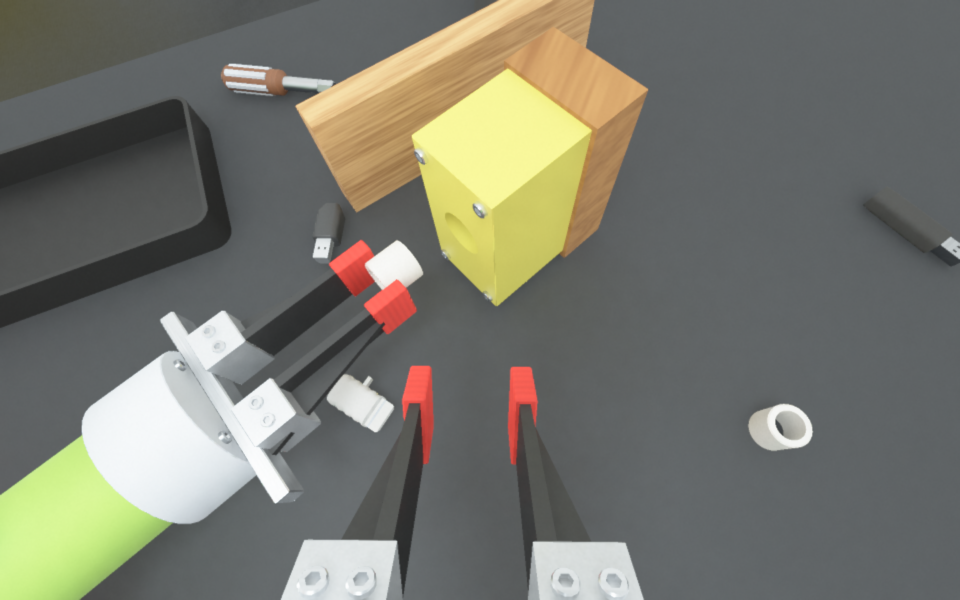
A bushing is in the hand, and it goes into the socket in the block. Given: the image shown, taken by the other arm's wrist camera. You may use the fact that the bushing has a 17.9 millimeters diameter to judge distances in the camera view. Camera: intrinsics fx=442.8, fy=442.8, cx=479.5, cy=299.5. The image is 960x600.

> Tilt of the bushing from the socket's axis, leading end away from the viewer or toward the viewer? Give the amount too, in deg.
away, 2°
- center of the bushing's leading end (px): [409, 258]
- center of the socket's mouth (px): [461, 233]
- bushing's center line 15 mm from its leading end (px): [380, 279]
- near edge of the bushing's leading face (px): [412, 255]
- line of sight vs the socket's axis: 73°
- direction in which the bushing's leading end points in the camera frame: [0.75, -0.61, 0.26]

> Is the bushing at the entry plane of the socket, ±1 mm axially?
no
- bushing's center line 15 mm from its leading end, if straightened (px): [381, 280]
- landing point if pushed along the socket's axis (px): [453, 224]
